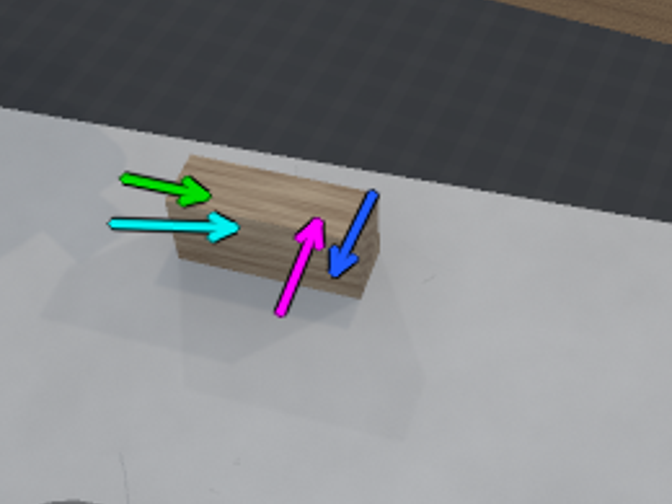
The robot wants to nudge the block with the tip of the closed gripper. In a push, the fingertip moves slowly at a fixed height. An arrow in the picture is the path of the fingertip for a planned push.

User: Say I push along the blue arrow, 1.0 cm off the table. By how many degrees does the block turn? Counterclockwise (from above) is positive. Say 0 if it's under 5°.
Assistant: -43
